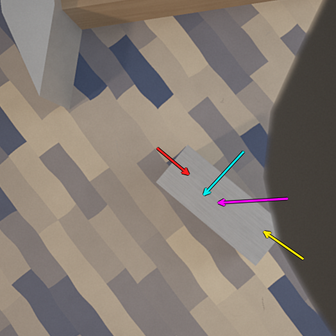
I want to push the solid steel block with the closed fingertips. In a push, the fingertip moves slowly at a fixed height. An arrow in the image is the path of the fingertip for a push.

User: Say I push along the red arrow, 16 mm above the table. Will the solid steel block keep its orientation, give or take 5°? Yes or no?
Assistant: Yes

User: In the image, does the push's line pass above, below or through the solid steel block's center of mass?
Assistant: Through it

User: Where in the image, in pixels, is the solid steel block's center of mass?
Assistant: [222, 202]

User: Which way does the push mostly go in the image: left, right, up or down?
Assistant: right
